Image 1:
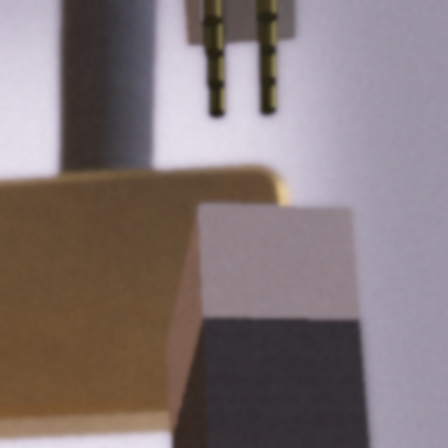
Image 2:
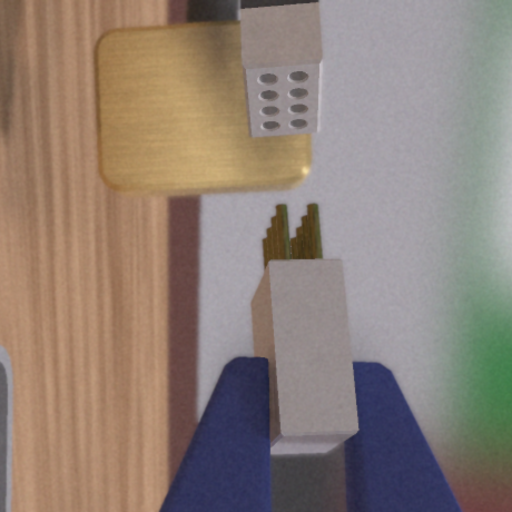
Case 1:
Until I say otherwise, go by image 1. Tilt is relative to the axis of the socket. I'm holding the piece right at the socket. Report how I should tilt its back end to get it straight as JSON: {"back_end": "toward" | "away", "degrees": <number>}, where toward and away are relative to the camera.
{"back_end": "away", "degrees": 4}
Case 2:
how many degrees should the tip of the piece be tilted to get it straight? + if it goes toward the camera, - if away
+4°
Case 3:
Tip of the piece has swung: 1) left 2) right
1
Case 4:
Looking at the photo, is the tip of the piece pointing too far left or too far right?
It's pointing too far left.
